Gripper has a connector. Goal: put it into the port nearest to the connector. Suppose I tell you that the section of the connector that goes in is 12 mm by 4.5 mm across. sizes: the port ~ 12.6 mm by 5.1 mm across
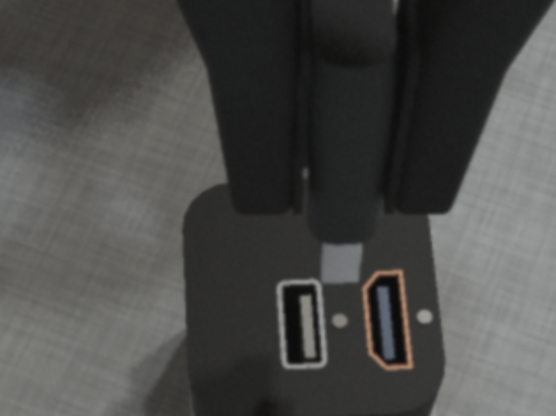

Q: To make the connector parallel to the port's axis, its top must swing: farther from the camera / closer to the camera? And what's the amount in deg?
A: 1° farther

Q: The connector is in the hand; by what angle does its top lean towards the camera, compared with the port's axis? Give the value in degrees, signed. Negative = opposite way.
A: 1

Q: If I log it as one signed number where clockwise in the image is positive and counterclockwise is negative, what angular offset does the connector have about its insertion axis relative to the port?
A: 3°

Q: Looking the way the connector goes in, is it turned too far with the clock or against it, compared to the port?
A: With it

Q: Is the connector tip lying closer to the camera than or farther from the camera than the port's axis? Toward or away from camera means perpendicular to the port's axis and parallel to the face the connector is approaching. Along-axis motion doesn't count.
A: closer

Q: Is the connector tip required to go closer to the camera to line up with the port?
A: no

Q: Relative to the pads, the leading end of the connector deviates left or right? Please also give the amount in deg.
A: 2° right

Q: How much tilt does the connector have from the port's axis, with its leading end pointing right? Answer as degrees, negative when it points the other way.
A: 2

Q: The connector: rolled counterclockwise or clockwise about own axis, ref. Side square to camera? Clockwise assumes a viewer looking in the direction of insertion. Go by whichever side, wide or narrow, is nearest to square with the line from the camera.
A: counterclockwise

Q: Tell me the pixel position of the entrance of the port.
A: (301,323)

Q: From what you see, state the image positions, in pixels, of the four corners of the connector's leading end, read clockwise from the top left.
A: (318,194), (355,194), (358,283), (320,283)

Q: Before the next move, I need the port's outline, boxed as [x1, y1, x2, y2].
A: [280, 283, 323, 365]

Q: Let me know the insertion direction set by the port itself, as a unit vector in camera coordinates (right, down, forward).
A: [-0.02, 0.31, 0.95]

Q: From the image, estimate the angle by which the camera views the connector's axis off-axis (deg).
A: 30

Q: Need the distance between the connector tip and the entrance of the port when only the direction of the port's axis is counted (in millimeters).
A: 25.0

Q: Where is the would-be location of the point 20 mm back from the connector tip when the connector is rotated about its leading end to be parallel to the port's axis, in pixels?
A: (350,134)

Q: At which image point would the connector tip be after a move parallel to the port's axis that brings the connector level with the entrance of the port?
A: (327,334)

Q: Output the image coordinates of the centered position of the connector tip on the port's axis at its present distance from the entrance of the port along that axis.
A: (308,226)
